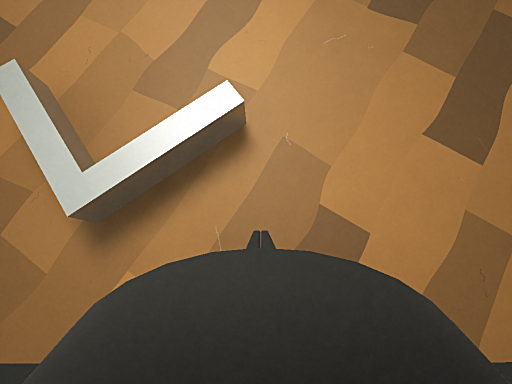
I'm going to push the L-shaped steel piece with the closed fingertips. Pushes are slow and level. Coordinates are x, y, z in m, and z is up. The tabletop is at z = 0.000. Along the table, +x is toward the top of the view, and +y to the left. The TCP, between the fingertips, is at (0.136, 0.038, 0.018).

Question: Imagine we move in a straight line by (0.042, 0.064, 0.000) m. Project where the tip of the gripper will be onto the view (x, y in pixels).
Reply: (129, 155)

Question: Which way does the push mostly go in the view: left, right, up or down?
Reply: left

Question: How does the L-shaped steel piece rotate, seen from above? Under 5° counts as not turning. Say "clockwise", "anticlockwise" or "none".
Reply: none
